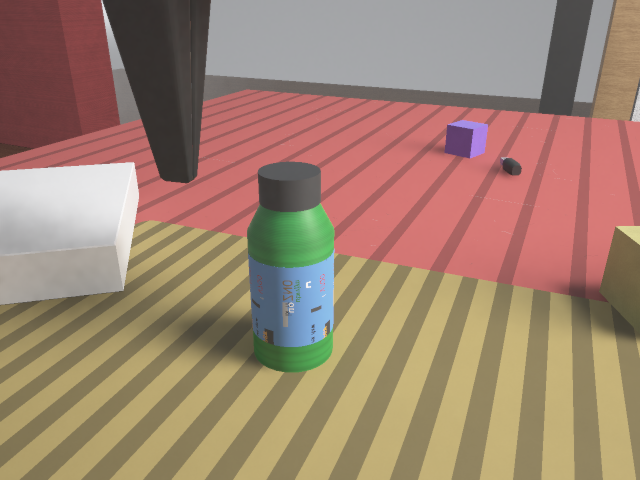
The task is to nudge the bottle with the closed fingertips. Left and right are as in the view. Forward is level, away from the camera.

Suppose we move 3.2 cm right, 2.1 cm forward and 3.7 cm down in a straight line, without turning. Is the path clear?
Yes
